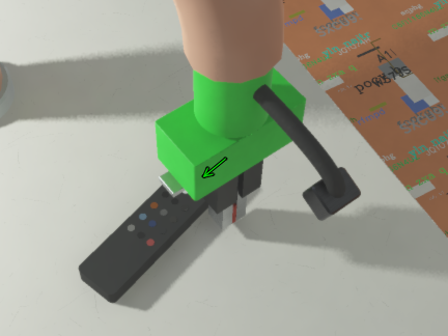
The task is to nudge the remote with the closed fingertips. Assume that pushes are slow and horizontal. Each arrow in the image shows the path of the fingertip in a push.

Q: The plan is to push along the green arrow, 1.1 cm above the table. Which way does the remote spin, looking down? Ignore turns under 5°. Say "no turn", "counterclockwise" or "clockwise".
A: no turn
